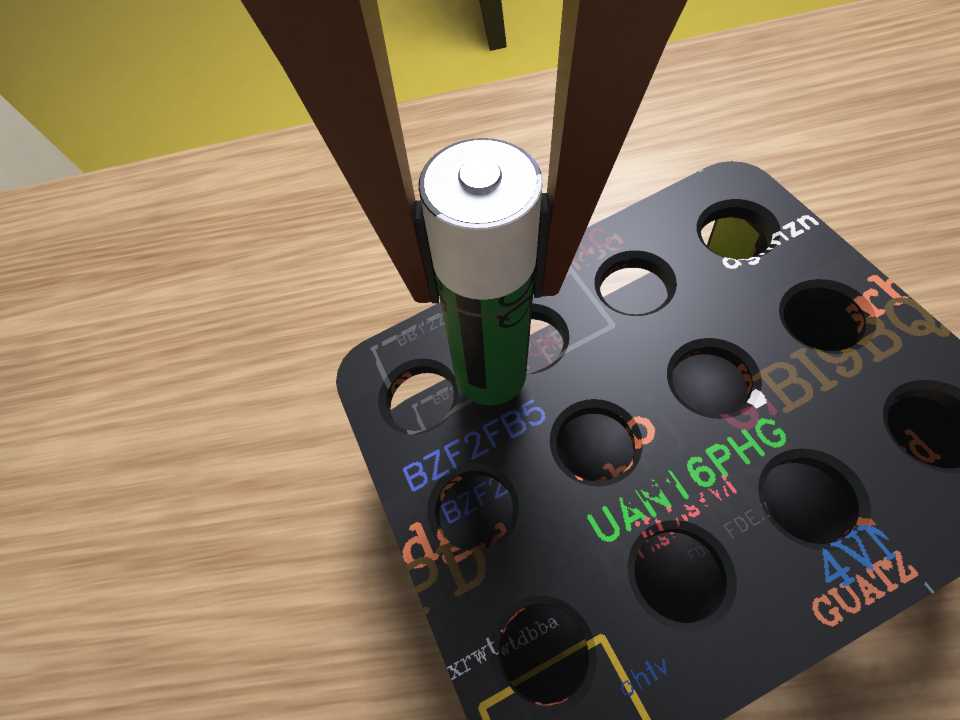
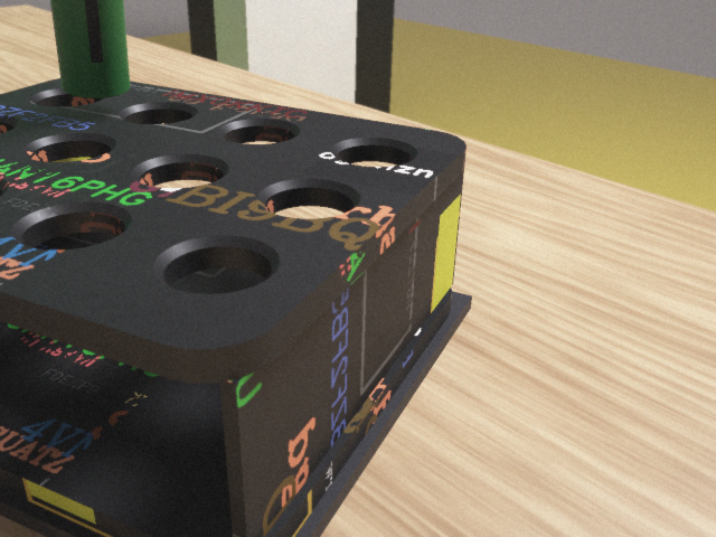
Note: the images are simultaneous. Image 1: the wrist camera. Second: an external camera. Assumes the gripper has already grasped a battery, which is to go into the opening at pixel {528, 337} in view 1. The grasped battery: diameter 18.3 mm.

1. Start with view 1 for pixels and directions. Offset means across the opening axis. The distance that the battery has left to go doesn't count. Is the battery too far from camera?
No
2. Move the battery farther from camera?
Yes
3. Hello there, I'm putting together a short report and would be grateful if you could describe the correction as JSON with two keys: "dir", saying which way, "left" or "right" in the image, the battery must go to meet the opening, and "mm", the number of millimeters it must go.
{"dir": "right", "mm": 11.9}
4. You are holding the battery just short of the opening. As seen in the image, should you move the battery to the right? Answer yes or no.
Yes
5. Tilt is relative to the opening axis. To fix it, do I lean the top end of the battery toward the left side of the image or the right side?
Left side
